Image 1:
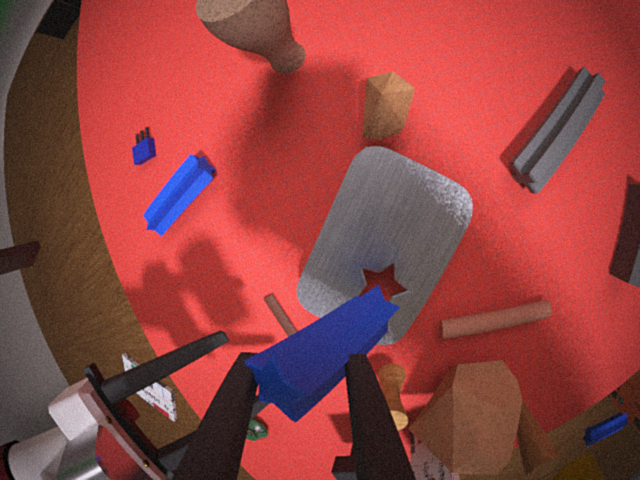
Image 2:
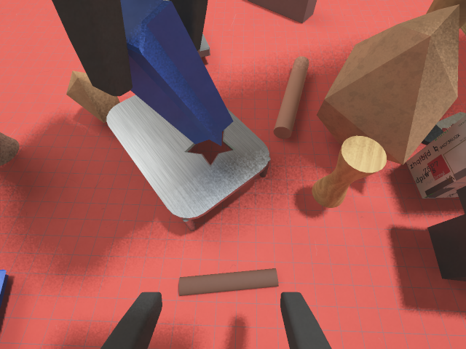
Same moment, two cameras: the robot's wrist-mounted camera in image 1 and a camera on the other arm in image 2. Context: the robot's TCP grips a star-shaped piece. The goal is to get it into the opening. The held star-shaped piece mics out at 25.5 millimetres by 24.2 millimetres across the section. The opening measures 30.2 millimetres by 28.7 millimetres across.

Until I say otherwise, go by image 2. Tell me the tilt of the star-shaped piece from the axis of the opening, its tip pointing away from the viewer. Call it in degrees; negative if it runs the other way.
15

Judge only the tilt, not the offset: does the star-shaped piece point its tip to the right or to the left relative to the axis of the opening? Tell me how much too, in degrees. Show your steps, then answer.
Tip at (211, 127)
50 mm back along its center line: (170, 76)
If it were straight, that would be at (199, 42)
The difference has a component of 33.6 px to the left
At about 2.69 px/mm, that's 33.6 / 2.69 = 12.5 mm
Its back end leans asin(12.5 / 50) = 14° that way, so its tip points to the right
Final answer: Right, 14°

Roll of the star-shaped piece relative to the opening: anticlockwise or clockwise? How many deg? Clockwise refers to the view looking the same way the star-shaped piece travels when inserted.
Anticlockwise, 23°

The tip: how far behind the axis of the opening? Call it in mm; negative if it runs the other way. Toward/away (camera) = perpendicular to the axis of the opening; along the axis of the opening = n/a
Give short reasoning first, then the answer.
Image 2: tip at (211, 127), opening at (210, 143)
Image 1: tip at (376, 308), opening at (381, 287)
Let g be the gap along the axis, d the offset away from image 2's camera, and s the offset to the right in image 2
s ≈ 2.2 mm
In image 2 it looks 9.0 mm out along the axis: 0.59 g + 0.81 d - 0.01 s = 9.0
In image 1 it looks 11.1 mm out along the axis: 0.36 g - 0.54 d + 0.76 s = 11.1
Solving: g = 20.5 mm, d = -3.8 mm
Final answer: -3.8
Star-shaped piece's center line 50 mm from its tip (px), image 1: (322, 353)
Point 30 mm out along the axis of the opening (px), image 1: (380, 309)
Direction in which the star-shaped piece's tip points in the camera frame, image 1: [0.57, -0.09, 0.82]
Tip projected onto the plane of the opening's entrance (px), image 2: (214, 148)
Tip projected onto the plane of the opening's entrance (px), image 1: (377, 293)
